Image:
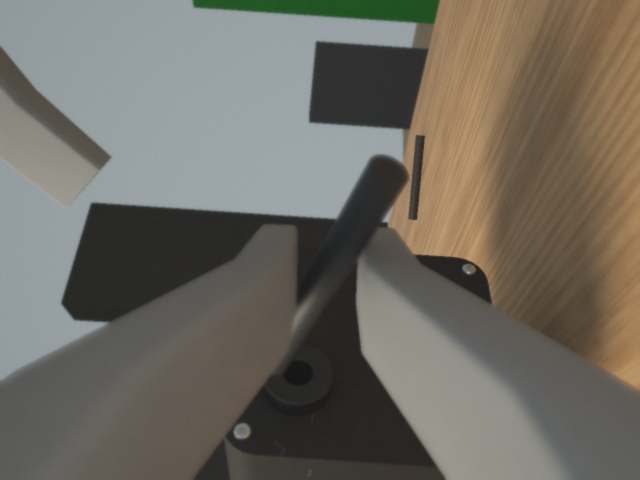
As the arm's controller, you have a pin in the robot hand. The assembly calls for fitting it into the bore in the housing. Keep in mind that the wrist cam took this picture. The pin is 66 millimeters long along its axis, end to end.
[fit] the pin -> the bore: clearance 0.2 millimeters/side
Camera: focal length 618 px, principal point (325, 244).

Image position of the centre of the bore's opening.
(298, 371)
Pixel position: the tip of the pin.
(274, 361)
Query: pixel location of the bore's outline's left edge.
(283, 371)
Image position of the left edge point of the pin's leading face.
(259, 359)
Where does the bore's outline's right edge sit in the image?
(312, 371)
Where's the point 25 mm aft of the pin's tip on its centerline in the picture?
(307, 305)
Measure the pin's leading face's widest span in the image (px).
30
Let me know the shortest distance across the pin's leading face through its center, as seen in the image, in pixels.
26
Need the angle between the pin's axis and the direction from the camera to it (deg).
32
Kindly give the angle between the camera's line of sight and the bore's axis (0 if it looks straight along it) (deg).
32
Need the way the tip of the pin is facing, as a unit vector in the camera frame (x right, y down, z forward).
[-0.34, 0.60, 0.72]
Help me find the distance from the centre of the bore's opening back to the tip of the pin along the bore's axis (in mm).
10.0
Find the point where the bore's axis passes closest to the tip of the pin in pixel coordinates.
(298, 349)
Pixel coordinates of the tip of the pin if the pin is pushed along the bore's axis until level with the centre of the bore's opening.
(274, 384)
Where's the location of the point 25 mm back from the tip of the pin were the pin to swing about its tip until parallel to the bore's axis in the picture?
(273, 295)
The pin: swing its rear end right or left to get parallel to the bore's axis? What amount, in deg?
17° left
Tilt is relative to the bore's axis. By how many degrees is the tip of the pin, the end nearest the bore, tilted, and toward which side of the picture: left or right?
17° to the left
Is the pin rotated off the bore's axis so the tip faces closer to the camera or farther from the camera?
Farther
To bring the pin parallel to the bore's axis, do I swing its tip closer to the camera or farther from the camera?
Closer
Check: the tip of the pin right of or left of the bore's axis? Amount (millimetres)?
5.8 mm left
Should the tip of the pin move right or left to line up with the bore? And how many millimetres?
5.8 mm right
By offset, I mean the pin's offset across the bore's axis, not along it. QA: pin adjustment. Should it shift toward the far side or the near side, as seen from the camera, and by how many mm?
Far side, 3.5 mm
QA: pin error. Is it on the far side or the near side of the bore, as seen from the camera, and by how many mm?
Near side, 3.5 mm
